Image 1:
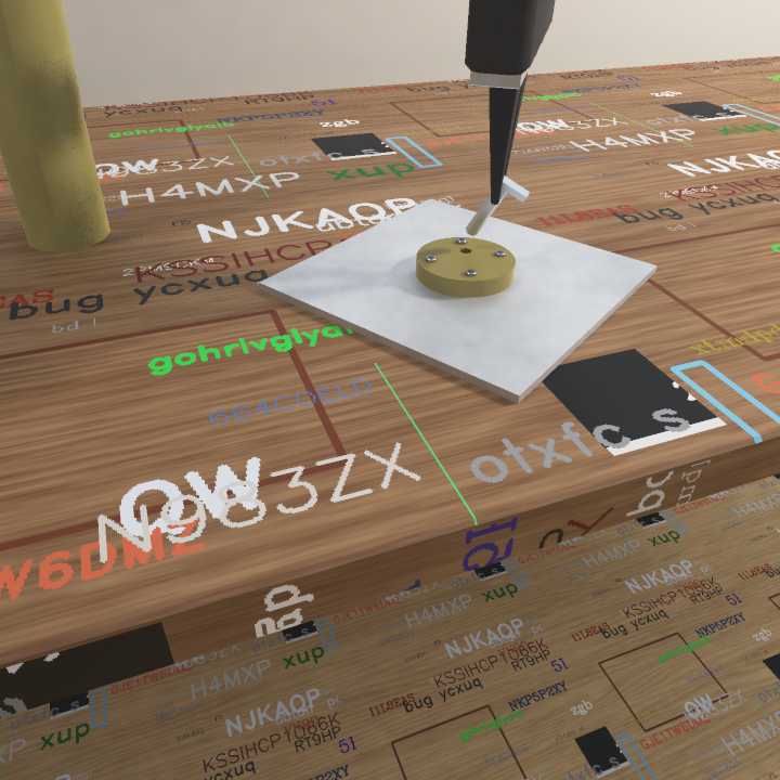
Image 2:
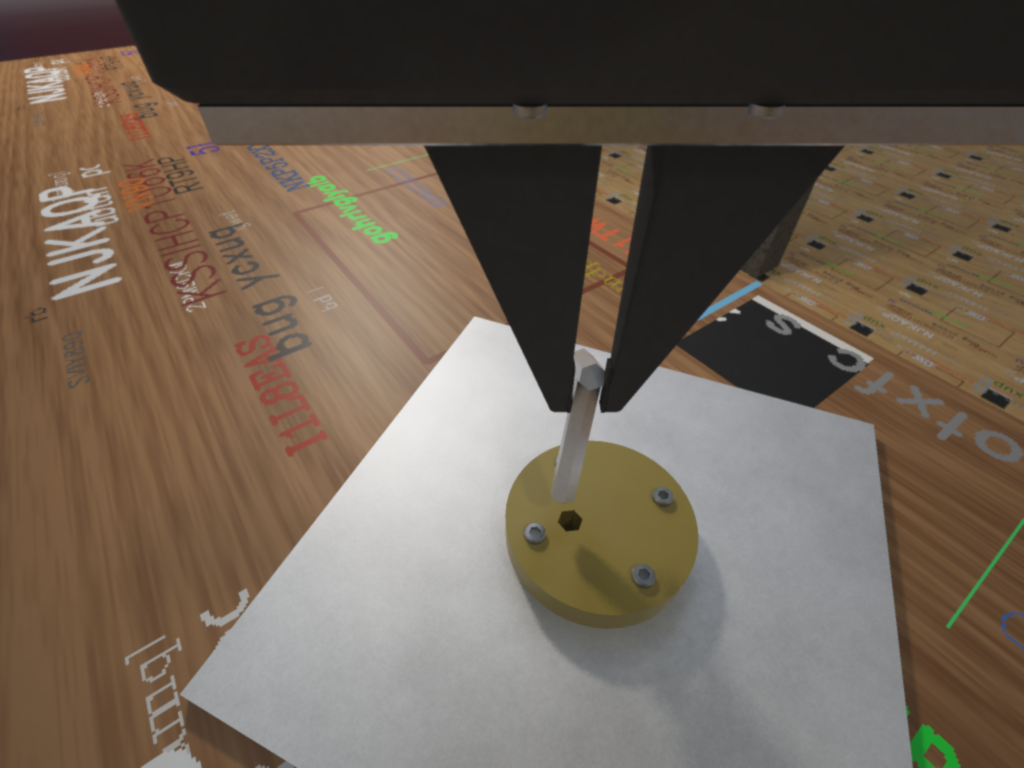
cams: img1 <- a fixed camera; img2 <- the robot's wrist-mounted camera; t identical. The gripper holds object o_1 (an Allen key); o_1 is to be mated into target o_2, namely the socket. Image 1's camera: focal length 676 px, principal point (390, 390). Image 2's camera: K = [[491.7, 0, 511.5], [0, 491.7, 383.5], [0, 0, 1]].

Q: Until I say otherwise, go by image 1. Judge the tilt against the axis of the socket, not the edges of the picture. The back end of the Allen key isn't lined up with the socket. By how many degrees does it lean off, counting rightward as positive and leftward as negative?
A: +26°
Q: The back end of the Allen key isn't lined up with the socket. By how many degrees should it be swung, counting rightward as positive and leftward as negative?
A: -26°
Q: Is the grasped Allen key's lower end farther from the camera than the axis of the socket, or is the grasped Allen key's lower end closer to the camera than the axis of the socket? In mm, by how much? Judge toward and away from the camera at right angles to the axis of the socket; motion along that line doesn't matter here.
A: 3.0 mm farther
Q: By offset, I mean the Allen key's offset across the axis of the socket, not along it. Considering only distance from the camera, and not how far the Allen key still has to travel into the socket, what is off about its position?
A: It is too far from the camera
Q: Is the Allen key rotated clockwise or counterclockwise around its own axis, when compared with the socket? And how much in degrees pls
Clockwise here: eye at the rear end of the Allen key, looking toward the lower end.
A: 23° counterclockwise
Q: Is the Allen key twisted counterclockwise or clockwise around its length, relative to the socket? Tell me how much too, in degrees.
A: 23° counterclockwise
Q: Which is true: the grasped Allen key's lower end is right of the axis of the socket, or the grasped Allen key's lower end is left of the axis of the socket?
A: Right
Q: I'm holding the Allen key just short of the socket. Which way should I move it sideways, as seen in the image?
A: Left.
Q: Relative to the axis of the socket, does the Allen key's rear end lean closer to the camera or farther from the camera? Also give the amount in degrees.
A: 15° closer
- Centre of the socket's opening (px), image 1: (465, 250)
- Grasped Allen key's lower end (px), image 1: (470, 232)
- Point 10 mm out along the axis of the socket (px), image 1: (467, 234)
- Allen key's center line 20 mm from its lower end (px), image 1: (488, 207)
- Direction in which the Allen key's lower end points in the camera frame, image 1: [-0.42, 0.52, 0.74]
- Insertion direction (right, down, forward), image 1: [-0.02, 0.80, 0.60]
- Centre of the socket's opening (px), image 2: (570, 520)
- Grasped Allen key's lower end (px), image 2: (561, 497)
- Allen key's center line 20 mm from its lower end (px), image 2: (576, 433)
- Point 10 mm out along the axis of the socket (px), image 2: (573, 502)
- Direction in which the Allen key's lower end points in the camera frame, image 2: [-0.17, 0.94, 0.29]
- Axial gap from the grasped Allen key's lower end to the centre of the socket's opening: 10.5 mm
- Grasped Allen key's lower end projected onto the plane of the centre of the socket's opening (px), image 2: (559, 516)
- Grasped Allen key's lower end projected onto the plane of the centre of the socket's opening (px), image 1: (468, 248)
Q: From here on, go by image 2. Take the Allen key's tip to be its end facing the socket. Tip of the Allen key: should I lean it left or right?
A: Right.
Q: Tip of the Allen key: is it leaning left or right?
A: Left.
